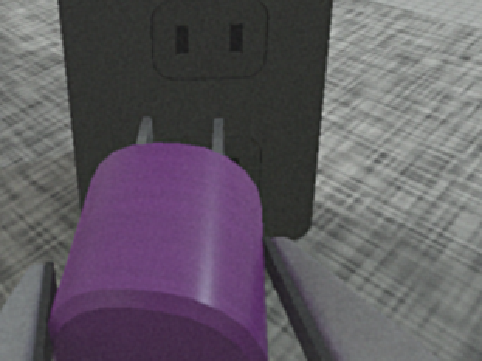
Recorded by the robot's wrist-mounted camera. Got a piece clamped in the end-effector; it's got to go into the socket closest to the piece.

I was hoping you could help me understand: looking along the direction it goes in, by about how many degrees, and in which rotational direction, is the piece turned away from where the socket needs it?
3° counterclockwise
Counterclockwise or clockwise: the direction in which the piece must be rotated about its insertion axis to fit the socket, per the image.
clockwise
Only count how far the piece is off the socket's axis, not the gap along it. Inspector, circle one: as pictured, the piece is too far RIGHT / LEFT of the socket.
Left
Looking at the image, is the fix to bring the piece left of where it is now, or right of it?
The fix is to bring it right.
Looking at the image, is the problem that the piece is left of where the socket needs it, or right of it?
It's left of it.
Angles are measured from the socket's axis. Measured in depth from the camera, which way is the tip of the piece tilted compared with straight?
Toward the camera
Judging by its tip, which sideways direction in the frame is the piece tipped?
Right
